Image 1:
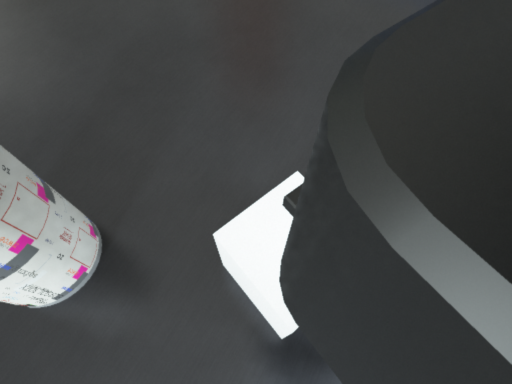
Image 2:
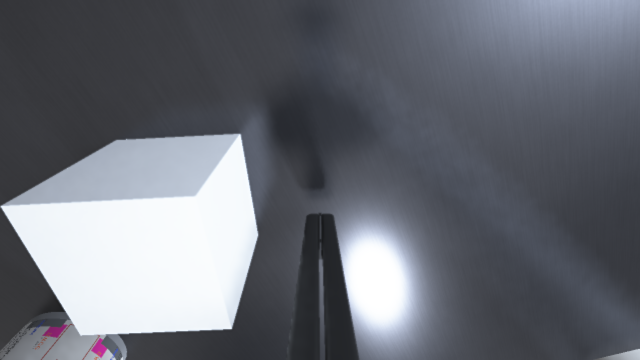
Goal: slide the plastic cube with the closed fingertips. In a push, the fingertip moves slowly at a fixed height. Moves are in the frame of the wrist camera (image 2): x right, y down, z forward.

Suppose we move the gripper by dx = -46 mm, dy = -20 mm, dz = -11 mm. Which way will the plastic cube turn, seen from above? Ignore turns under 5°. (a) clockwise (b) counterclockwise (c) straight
b

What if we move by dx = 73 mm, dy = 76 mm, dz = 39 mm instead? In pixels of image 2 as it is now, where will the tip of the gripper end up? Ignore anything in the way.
[436, 330]

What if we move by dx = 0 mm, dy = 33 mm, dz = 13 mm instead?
[320, 274]
